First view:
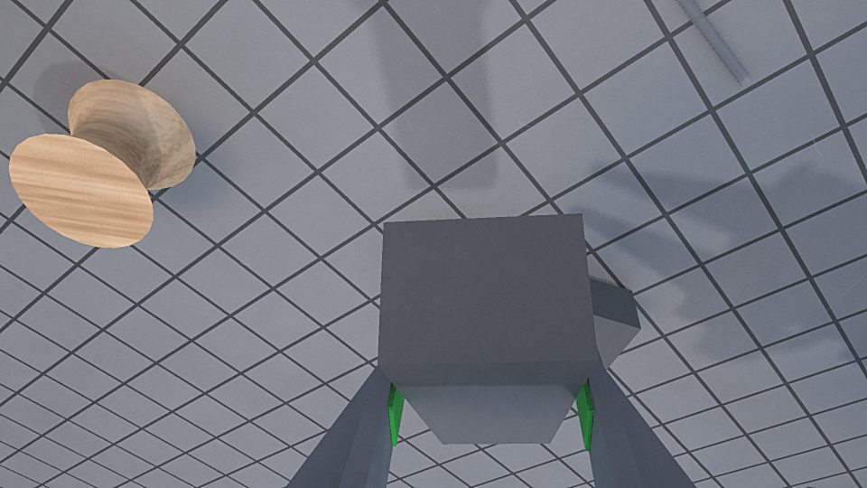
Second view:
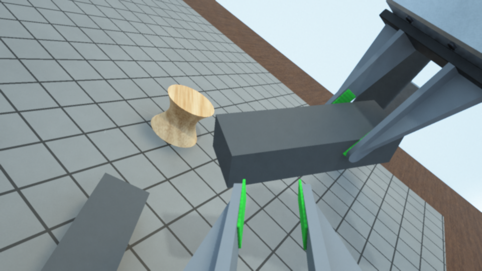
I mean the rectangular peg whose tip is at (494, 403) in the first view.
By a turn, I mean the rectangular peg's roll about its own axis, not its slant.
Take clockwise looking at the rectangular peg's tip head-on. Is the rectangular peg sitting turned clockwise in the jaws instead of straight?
yes
